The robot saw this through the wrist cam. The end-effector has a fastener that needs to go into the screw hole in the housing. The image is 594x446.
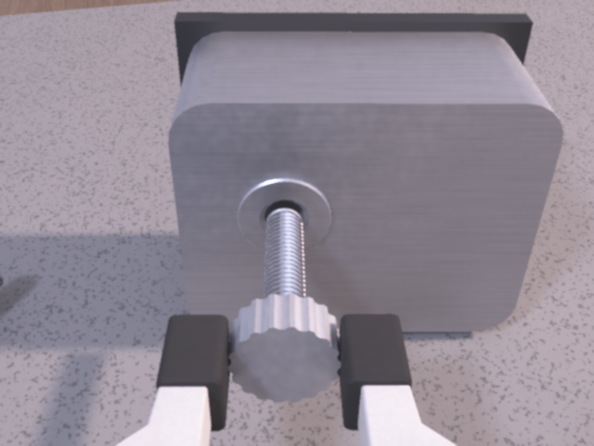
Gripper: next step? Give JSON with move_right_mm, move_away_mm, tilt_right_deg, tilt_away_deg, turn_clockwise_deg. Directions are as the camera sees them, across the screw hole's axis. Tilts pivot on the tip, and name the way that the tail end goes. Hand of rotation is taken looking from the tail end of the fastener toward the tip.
{"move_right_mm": 0.0, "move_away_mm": 0.3, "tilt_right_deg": 0, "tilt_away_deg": 0, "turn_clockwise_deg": 0}
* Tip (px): (284, 222)
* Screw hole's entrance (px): (284, 219)
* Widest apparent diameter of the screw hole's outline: 40 px
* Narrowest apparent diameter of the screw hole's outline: 32 px
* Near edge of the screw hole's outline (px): (284, 203)
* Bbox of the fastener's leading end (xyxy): [266, 207, 301, 235]
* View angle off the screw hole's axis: 37 degrees
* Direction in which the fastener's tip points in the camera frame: [-0.02, -0.60, 0.80]
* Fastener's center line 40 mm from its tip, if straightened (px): (284, 365)
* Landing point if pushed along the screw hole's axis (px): (284, 218)
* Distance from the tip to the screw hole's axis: 0 mm
